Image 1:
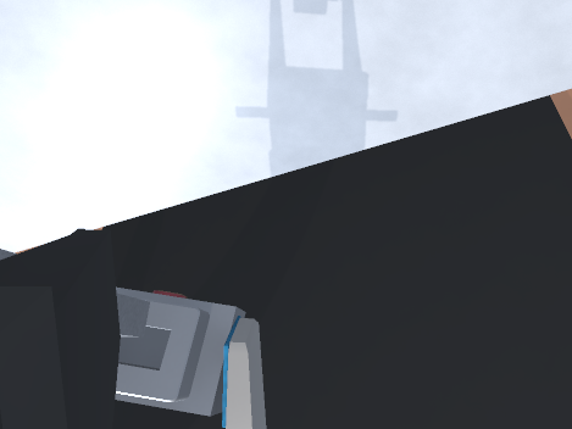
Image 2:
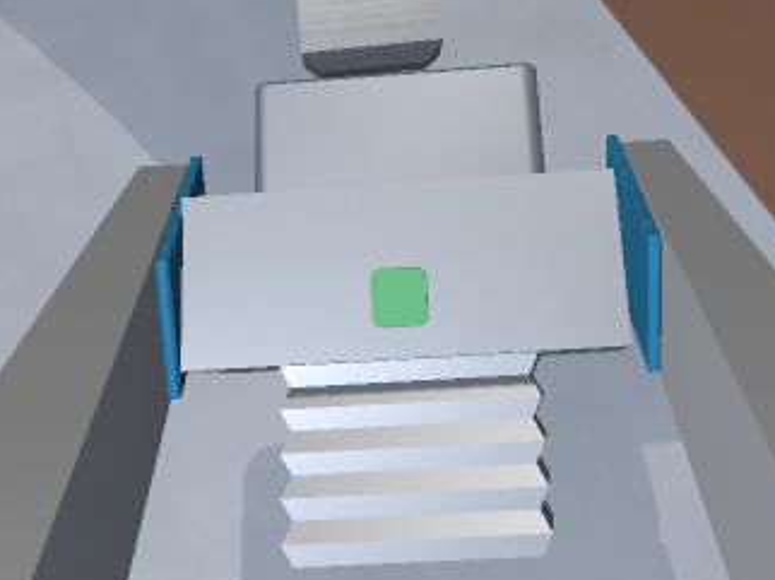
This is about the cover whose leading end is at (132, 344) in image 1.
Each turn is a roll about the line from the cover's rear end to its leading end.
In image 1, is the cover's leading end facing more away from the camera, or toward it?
toward
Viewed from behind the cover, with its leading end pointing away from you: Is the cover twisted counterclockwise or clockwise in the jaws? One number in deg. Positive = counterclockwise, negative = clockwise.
6
